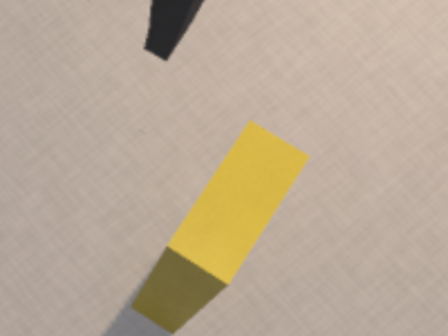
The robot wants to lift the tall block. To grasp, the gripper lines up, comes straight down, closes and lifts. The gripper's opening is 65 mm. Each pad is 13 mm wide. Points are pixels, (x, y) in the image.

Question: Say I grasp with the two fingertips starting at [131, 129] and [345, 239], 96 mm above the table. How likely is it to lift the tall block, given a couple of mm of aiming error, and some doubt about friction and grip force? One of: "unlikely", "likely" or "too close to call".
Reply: too close to call
